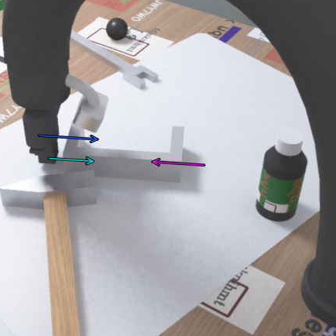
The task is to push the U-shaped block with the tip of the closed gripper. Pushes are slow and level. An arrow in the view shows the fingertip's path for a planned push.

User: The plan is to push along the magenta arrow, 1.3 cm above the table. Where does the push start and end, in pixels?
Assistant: From (204, 165) to (152, 161)

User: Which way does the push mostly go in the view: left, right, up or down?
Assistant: left

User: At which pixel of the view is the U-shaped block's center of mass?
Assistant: (123, 156)

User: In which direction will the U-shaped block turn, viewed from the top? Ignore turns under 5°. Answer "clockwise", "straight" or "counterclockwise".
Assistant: straight
